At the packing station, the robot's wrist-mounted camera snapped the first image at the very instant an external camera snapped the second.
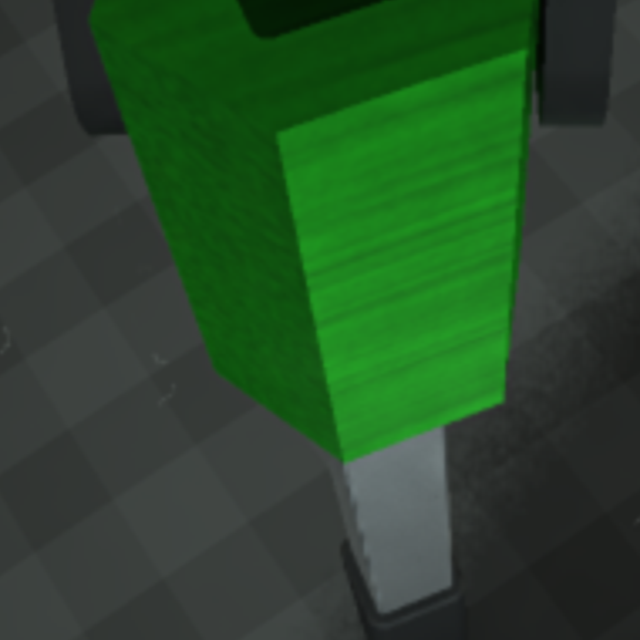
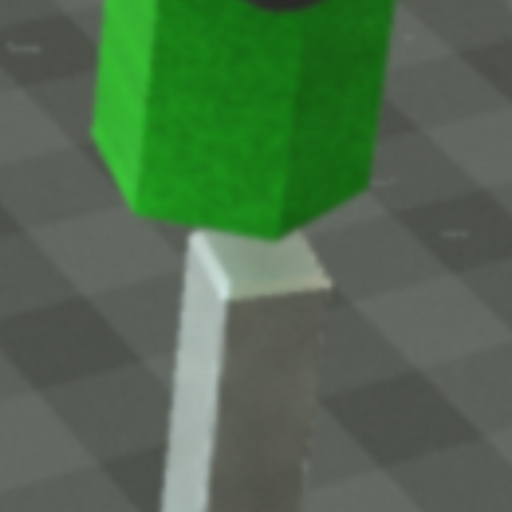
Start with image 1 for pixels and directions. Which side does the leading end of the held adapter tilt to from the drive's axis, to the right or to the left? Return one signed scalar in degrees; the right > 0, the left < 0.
-0.5
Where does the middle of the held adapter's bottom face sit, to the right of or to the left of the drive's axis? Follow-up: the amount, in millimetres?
right, 0.8 mm
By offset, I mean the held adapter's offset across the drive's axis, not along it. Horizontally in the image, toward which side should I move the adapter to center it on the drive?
The left.
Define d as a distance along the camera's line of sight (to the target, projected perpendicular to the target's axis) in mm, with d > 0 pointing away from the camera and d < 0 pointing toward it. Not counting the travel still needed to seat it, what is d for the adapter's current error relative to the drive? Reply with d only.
-4.5
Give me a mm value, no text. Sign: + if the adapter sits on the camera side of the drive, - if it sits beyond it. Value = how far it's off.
4.5
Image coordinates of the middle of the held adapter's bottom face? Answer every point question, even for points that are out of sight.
[369, 313]
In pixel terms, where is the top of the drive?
[364, 331]
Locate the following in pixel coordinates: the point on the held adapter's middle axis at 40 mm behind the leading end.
[335, 36]
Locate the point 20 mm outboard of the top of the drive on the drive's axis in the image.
[348, 230]
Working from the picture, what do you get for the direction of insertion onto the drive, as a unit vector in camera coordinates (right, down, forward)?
[0.00, 0.31, 0.95]
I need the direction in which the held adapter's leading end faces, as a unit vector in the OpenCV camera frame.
[-0.01, 0.32, 0.95]
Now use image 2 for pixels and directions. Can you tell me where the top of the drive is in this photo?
[260, 252]
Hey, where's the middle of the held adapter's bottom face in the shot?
[230, 164]
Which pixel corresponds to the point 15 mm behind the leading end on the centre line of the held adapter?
[244, 47]
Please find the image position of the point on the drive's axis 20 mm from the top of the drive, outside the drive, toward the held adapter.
[277, 99]
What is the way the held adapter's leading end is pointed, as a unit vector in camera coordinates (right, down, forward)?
[-0.11, 0.82, 0.56]
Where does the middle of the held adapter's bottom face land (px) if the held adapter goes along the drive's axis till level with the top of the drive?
[220, 255]
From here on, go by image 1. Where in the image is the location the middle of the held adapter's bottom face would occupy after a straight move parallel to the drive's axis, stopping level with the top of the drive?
[377, 369]
